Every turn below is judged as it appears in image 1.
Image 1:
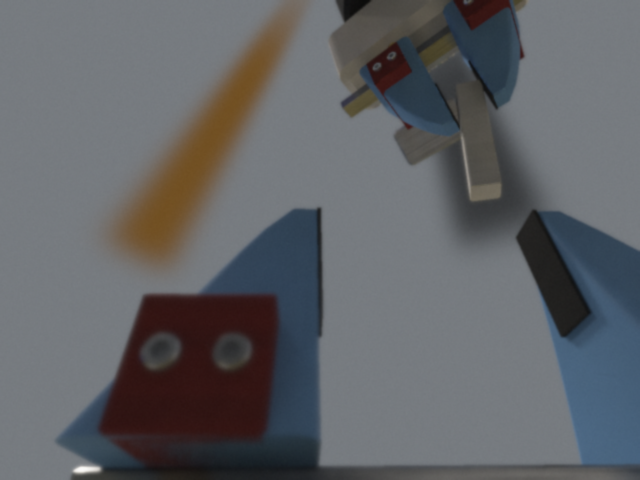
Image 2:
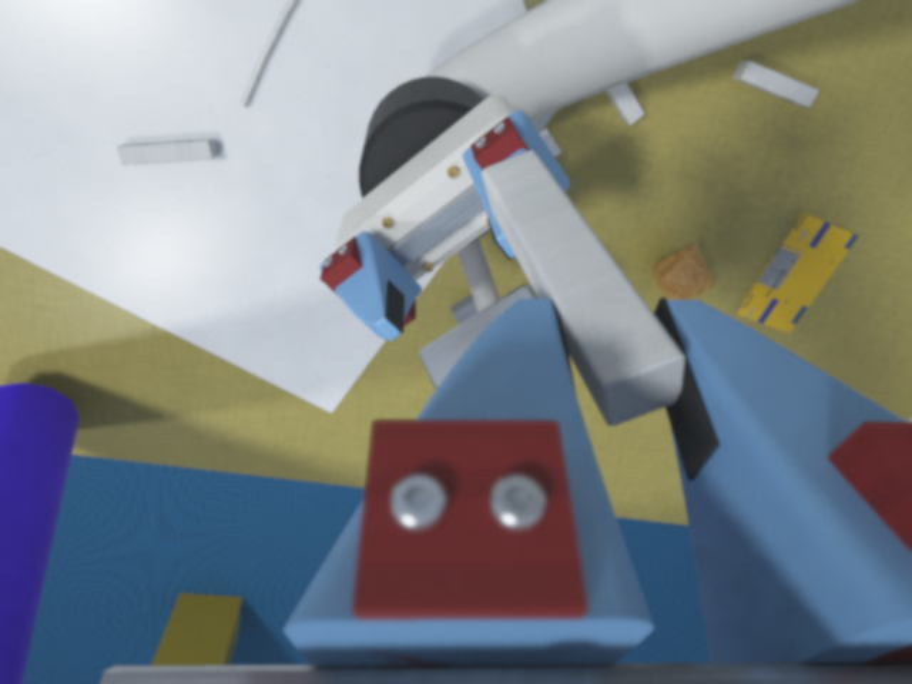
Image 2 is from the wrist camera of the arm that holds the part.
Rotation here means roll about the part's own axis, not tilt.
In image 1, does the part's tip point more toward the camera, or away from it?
toward
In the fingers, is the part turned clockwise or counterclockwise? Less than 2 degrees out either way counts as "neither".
clockwise
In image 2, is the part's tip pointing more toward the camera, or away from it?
away
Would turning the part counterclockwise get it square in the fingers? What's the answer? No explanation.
yes
